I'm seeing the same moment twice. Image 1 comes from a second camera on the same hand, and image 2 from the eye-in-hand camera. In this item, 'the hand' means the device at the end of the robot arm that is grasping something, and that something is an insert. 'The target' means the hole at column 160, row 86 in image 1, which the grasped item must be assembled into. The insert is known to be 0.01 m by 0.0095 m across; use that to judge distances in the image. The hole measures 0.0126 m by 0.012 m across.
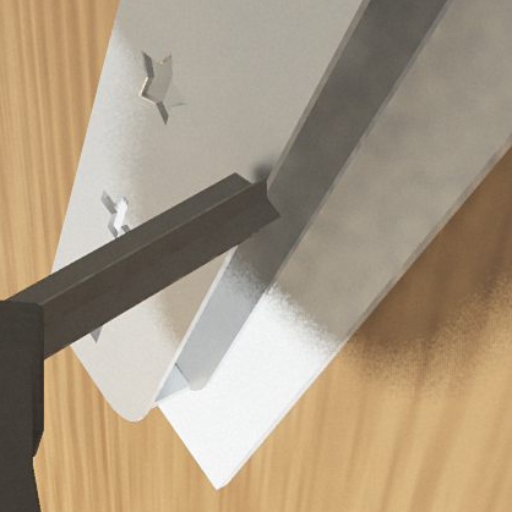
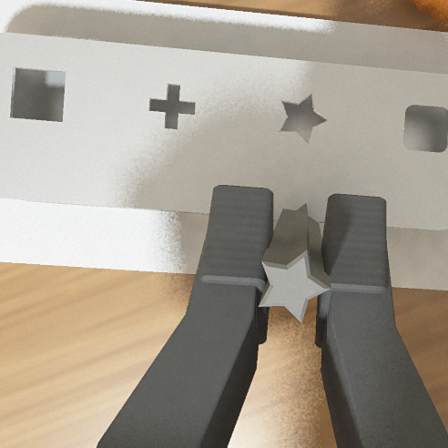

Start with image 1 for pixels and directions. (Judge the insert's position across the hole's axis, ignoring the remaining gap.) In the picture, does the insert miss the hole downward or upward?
It misses downward in the picture.
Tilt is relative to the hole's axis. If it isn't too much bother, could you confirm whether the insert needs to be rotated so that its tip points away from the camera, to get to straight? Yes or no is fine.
No
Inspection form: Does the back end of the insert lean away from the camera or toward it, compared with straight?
The back end leans 4° toward the camera.
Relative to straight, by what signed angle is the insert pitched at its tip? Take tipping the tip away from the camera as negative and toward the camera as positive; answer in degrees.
-4°
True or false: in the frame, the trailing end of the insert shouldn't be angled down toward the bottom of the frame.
True
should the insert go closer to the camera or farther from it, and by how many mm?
farther from the camera, 15.8 mm
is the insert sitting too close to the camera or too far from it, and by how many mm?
too close to the camera, 15.8 mm
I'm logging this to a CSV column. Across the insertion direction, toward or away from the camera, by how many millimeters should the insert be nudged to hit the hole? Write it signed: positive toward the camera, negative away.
-15.8
